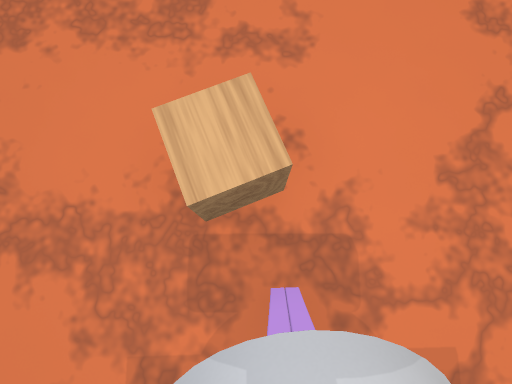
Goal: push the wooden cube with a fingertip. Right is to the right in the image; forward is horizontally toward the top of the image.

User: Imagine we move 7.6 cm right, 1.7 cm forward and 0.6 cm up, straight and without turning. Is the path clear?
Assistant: Yes.

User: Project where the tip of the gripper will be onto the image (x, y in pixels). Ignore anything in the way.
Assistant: [480, 256]
